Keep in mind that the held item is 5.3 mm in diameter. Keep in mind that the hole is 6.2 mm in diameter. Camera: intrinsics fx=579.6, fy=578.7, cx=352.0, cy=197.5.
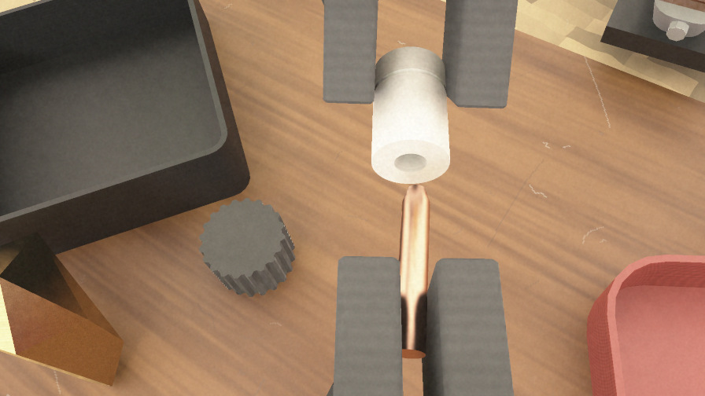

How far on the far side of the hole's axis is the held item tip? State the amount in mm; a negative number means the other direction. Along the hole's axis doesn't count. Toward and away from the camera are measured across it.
3.0

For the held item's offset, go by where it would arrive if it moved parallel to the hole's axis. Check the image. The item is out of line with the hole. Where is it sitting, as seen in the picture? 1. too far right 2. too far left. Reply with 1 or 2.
1

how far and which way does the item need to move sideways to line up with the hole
1.1 mm left
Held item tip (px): x=416, y=189
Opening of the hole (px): x=410, y=163
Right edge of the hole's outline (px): x=426, y=162
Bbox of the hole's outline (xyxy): [394, 153, 426, 172]
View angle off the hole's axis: 56°
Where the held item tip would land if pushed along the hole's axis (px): x=416, y=171
